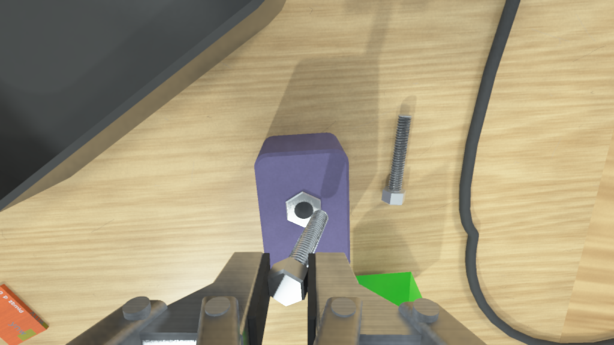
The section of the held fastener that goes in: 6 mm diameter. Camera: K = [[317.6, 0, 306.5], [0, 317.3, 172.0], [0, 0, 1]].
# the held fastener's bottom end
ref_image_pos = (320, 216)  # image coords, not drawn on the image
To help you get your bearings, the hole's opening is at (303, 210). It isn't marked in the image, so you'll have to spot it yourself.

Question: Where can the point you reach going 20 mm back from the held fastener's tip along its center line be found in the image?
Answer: (305, 246)

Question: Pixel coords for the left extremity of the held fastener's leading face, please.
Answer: (312, 216)

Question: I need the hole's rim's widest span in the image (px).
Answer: 19

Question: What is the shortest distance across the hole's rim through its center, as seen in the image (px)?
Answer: 18

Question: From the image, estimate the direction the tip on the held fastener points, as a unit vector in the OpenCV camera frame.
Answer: [0.25, -0.31, 0.92]

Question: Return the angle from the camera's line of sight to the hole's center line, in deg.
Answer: 25.5

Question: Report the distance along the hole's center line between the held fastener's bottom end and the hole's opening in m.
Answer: 0.0054 m

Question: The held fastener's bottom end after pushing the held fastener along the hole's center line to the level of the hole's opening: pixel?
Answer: (319, 210)

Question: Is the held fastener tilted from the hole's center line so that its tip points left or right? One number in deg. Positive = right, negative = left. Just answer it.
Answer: 16.4

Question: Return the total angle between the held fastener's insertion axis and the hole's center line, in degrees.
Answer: 16.5
